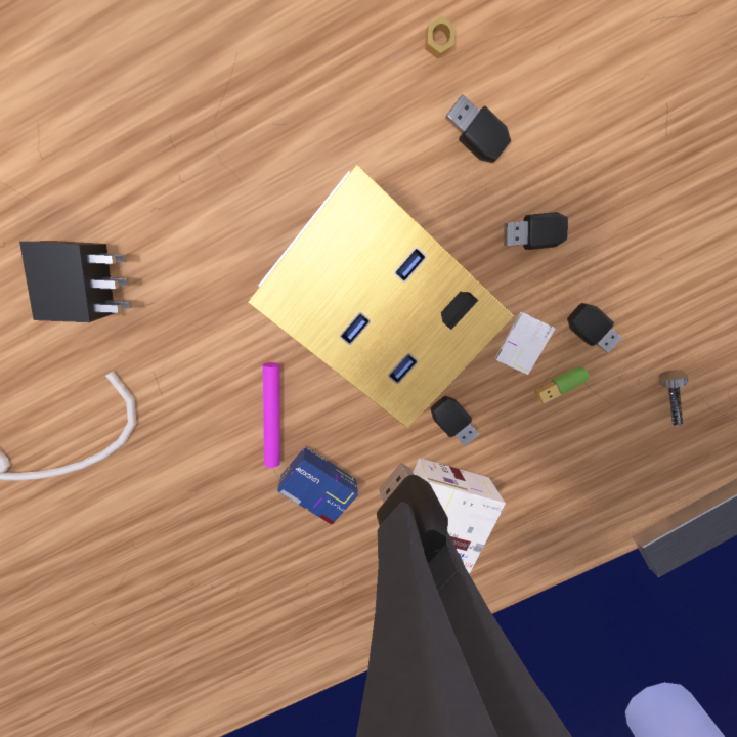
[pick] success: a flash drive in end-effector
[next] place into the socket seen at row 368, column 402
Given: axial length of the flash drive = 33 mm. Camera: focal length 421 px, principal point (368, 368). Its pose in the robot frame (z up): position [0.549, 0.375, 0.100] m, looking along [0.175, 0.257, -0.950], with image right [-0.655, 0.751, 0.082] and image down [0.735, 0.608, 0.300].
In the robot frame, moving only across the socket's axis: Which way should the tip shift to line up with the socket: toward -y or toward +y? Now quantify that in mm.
5.9 mm -y
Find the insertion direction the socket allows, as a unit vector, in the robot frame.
[0.00, 0.00, -1.00]
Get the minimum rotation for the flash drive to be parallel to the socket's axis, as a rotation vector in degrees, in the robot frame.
[4, 3, 0]
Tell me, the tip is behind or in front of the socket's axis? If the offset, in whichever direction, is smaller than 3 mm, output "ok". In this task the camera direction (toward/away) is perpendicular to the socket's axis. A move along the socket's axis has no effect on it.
Behind
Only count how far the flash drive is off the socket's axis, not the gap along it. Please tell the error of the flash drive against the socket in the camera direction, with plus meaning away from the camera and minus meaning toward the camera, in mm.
+16.3 mm
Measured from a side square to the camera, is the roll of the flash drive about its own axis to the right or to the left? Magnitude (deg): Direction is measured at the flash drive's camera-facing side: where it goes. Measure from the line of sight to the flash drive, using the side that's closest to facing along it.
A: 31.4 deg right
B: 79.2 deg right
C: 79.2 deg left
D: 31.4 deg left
D
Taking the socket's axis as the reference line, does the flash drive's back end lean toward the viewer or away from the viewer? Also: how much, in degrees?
2.4 deg away
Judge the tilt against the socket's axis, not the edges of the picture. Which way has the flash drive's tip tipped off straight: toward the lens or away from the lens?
Toward the lens, by 2.4°.
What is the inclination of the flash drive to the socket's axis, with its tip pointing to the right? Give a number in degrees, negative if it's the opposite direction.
-4.4
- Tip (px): (394, 478)
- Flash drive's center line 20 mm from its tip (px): (410, 517)
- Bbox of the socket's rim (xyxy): [388, 354, 417, 383]
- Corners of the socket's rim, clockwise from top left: (408, 354), (417, 361), (397, 383), (388, 375)
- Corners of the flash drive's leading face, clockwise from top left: (400, 461), (411, 468), (388, 494), (378, 488)
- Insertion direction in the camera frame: [-0.08, -0.30, 0.95]
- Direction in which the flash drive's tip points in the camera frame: [-0.17, -0.31, 0.94]
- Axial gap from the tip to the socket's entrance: 52.3 mm
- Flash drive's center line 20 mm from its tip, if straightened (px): (404, 517)
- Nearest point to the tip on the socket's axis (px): (429, 418)
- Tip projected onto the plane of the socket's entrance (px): (378, 414)
